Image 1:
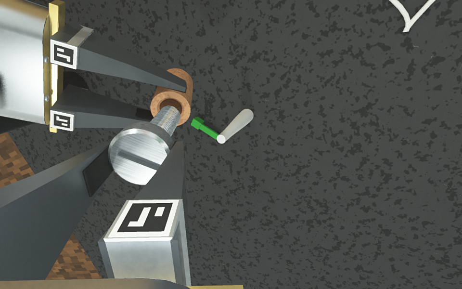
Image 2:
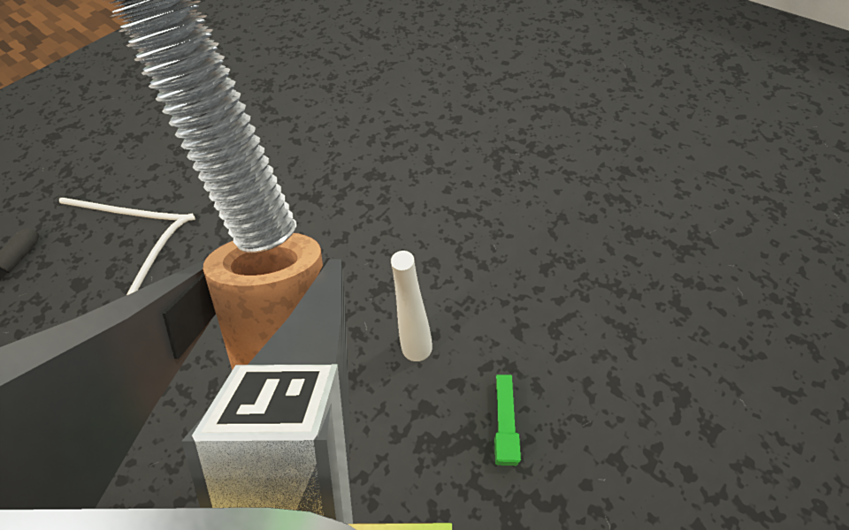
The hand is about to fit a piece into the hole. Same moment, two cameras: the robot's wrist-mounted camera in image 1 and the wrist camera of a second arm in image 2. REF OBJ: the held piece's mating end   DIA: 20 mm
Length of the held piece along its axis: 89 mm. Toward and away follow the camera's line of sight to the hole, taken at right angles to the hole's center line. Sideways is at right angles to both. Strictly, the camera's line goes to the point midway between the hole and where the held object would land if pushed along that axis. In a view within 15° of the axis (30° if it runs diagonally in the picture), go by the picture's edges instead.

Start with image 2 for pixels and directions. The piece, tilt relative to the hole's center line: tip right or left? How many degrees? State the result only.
13° right
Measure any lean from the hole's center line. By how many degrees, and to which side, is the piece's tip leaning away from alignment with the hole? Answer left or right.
13 degrees, right
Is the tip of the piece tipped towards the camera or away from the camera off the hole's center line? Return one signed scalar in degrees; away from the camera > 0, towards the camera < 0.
4
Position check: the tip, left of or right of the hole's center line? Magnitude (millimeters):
2.4 mm right
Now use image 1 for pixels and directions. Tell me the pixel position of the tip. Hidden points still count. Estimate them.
[170, 115]
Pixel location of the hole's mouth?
[170, 109]
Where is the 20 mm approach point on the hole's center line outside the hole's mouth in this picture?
[168, 120]
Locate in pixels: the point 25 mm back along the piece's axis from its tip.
[163, 124]
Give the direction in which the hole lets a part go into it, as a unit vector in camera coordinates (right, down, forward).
[-0.08, -0.59, 0.80]
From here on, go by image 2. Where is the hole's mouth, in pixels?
[263, 256]
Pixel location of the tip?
[267, 236]
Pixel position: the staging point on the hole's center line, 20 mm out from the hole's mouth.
[251, 198]
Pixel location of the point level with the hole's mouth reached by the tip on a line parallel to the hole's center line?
[271, 254]
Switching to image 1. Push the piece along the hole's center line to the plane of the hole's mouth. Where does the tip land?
[170, 112]
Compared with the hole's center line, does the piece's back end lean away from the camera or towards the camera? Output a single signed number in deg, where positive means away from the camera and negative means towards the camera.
-11
